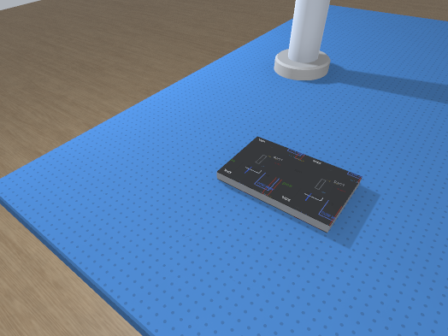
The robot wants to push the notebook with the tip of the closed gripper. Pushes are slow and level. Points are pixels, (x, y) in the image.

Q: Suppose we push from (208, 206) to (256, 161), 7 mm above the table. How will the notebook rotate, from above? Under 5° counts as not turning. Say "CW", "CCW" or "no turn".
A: CW
